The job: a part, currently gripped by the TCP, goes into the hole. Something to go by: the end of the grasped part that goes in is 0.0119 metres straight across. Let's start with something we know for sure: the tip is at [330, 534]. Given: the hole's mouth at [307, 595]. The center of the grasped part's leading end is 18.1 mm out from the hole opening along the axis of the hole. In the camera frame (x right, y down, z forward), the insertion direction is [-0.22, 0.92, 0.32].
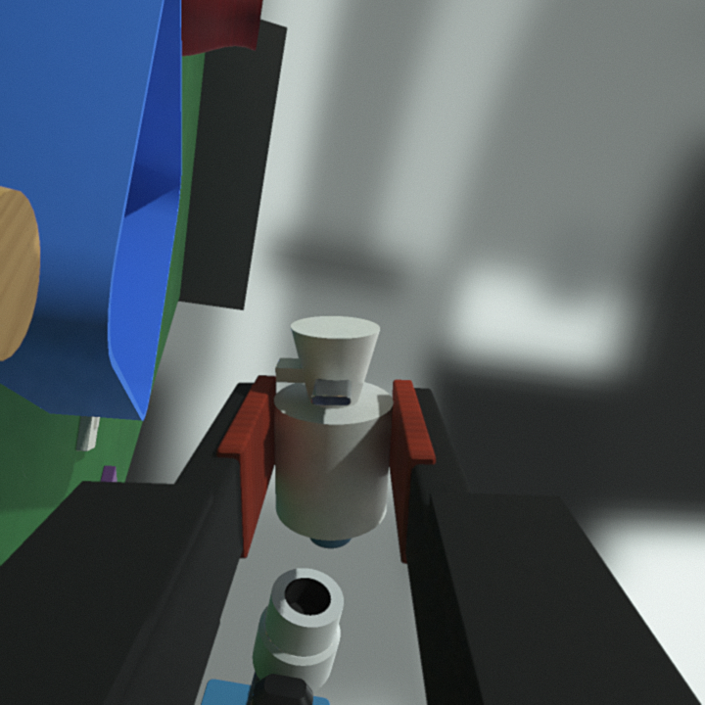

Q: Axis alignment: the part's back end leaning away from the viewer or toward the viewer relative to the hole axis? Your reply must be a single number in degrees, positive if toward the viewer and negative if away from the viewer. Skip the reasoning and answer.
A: 0
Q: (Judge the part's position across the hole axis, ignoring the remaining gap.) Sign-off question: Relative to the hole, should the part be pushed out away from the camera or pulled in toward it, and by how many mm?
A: In toward the camera, 3.8 mm
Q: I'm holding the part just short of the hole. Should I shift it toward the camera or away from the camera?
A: I should shift it toward the camera.
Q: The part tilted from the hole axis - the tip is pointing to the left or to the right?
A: Right
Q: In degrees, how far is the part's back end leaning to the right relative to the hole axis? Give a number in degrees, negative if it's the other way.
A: -11
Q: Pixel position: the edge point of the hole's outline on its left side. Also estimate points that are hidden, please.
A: [285, 589]
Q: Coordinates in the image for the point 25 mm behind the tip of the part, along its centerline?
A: [332, 449]
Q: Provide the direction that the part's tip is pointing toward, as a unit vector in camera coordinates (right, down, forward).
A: [-0.03, 0.95, 0.30]
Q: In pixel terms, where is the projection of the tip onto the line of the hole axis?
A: [321, 541]
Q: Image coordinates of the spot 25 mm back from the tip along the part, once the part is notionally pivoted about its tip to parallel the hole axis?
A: [351, 453]
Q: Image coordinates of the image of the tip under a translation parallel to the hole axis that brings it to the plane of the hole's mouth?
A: [317, 587]
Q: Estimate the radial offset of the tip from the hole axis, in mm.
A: 4.2
